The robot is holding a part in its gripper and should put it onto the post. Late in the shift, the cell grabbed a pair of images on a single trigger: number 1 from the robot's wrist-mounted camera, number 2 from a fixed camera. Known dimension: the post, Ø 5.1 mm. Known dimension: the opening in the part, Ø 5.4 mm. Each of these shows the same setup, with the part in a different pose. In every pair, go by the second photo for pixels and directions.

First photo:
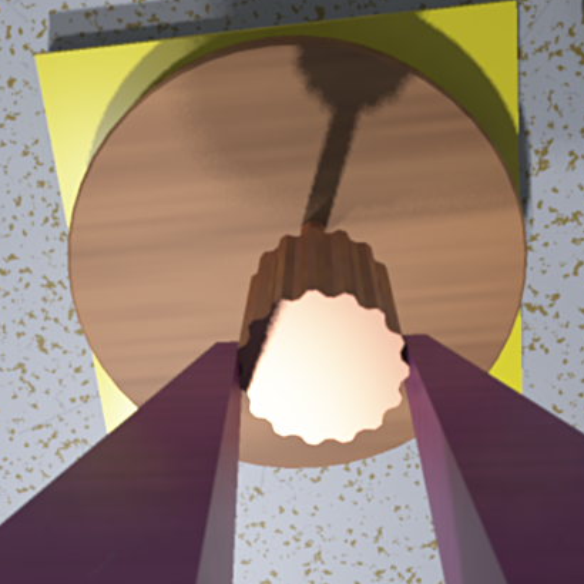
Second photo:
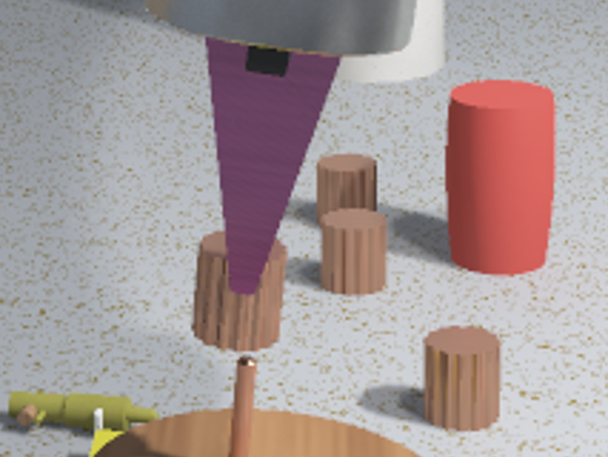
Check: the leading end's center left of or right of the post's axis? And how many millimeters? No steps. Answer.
3.4 mm left

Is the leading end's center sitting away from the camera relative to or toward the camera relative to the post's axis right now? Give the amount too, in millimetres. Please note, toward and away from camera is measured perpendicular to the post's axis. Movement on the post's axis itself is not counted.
0.2 mm away

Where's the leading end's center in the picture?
(235, 333)

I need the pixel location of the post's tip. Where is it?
(247, 357)

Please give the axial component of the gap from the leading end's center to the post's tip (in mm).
6.1

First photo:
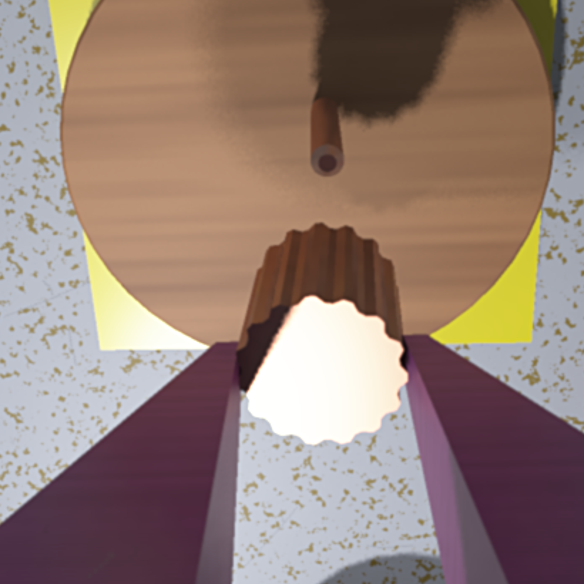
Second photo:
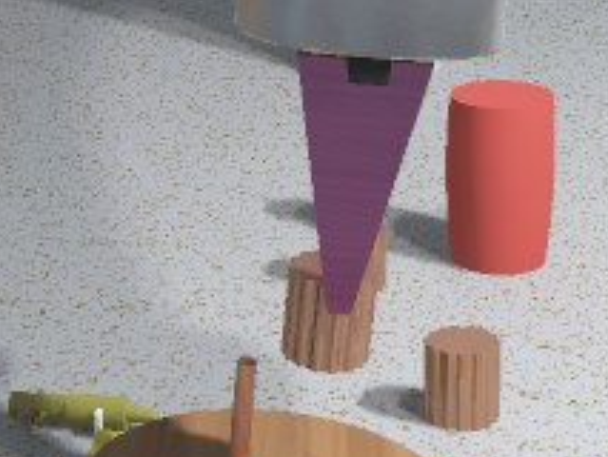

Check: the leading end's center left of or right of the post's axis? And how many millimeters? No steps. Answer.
18.9 mm right

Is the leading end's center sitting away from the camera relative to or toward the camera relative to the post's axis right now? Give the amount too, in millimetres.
0.5 mm toward

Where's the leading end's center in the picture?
(324, 353)

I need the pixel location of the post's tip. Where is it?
(247, 357)

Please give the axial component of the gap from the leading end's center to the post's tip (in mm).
3.3
